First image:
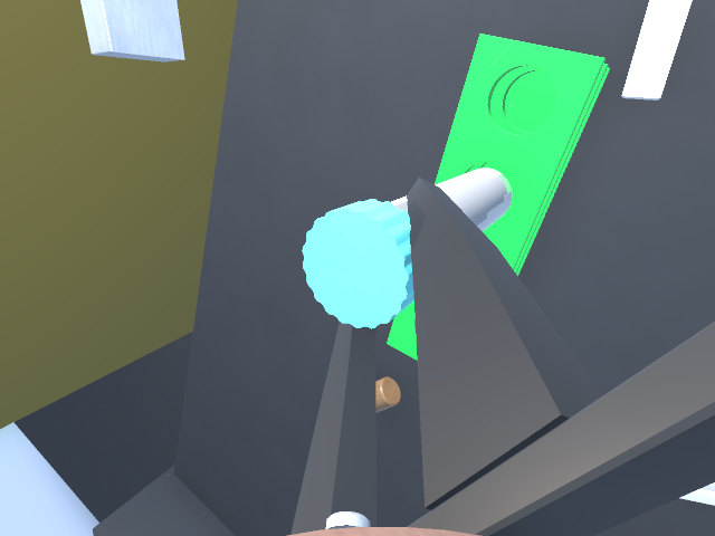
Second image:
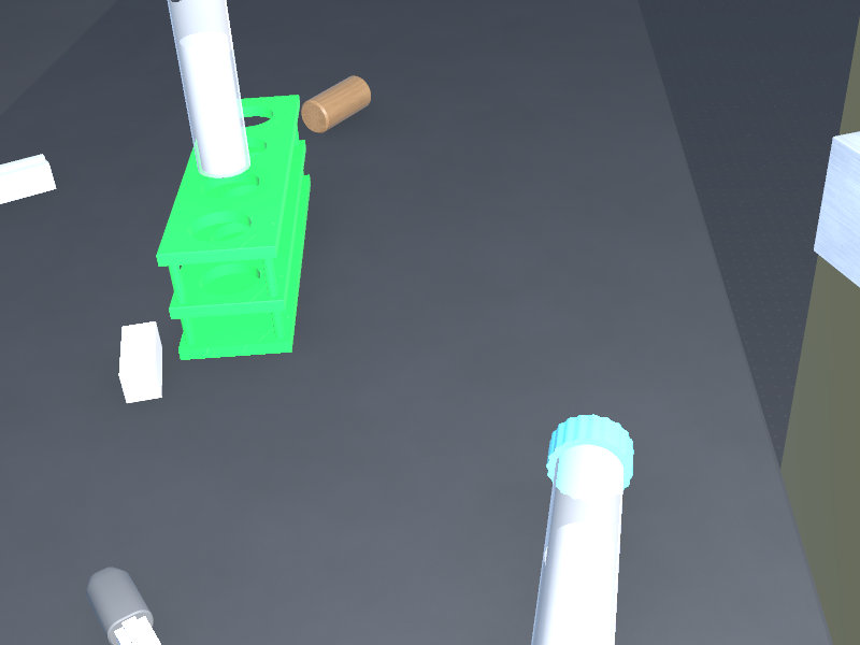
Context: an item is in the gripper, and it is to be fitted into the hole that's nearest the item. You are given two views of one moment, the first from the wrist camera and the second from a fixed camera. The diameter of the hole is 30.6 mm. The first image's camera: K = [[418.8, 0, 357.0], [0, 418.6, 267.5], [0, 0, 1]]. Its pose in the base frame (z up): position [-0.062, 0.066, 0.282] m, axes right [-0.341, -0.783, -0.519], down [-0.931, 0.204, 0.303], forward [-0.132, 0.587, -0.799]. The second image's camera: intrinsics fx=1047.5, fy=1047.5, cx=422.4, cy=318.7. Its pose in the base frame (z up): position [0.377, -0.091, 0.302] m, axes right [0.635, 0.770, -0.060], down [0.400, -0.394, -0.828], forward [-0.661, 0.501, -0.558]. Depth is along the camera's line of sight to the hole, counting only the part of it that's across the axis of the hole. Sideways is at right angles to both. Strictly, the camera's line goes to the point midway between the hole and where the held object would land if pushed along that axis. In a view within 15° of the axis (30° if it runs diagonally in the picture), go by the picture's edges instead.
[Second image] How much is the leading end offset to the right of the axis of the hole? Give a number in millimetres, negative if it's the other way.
-1.4
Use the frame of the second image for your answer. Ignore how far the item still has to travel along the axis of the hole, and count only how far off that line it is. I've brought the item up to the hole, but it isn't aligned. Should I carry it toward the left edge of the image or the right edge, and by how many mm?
The right edge, 1.4 mm
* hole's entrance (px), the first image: [487, 191]
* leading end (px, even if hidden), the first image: [484, 195]
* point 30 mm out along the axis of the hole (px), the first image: [469, 201]
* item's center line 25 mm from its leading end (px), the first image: [468, 204]
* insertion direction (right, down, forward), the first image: [0.52, -0.30, 0.80]
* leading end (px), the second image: [224, 168]
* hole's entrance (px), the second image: [230, 184]
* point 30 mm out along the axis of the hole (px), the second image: [220, 131]
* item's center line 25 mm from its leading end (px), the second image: [217, 122]
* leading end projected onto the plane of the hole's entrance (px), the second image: [227, 184]
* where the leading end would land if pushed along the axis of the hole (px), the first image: [489, 192]
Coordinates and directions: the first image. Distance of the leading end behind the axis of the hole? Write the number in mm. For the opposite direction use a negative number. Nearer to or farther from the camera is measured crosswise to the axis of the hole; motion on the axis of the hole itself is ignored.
-1.0
